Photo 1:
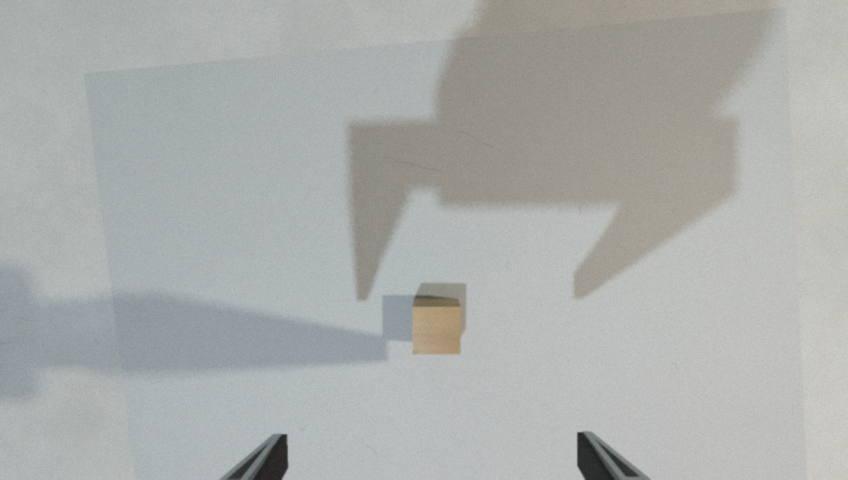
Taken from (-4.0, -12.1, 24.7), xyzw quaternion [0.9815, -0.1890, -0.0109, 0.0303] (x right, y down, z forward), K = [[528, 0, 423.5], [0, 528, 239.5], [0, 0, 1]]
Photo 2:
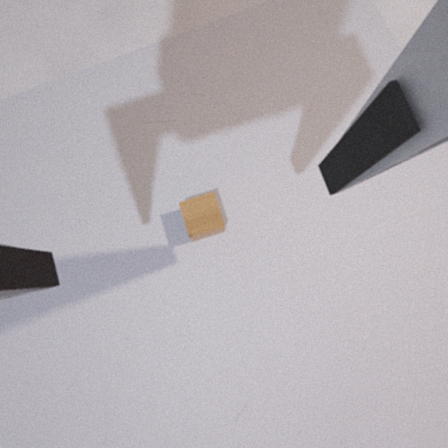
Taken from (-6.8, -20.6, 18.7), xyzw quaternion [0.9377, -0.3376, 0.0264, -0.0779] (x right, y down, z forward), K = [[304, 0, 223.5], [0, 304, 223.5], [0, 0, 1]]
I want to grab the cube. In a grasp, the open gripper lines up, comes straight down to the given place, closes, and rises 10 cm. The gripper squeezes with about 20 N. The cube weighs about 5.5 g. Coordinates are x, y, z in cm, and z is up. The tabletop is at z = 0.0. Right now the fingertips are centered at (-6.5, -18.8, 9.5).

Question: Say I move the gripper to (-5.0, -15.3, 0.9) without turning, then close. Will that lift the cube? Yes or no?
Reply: No

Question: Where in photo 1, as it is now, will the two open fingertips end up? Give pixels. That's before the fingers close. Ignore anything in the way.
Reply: (340, 280) and (528, 278)
